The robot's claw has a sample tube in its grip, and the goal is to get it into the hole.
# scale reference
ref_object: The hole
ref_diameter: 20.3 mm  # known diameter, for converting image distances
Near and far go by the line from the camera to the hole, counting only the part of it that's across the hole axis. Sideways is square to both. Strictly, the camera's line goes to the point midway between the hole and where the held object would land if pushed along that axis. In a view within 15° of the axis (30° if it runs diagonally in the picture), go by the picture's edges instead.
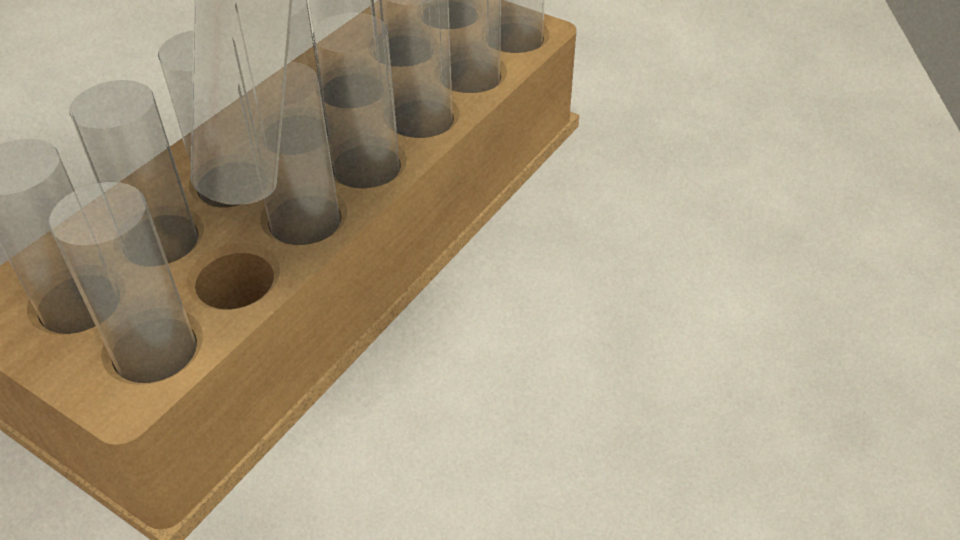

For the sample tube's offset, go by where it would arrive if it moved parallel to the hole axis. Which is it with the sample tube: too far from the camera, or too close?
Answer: Too close to the camera, 3.1 mm.
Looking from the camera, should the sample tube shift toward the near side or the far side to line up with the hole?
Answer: Far side
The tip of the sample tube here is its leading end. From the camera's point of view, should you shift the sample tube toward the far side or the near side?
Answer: The far side
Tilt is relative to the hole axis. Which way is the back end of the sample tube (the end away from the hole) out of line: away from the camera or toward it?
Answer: Away from the camera
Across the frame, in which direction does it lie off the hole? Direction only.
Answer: right
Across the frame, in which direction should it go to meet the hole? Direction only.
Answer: left
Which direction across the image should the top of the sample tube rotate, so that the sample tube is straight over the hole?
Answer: Left
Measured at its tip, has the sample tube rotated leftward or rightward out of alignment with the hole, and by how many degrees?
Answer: Leftward, 14°
